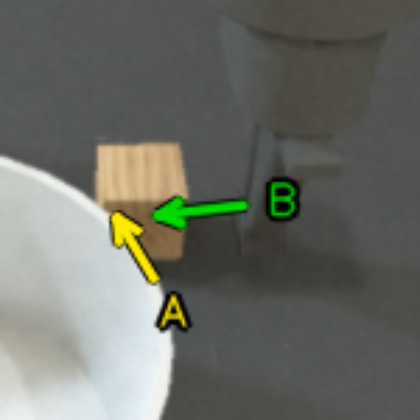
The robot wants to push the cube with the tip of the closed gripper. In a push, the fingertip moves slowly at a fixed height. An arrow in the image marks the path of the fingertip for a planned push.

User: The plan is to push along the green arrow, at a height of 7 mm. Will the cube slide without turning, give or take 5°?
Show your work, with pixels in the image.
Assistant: The push goes from (243, 205) to (158, 215).
In the image, it goes mostly left.
The center of mass is at (139, 202). Projected to the push's height, it's at (138, 217).
The push's line passes through the center of mass.
Pushing left, through the center of mass, slides it with almost no turn.
Answer: Yes.
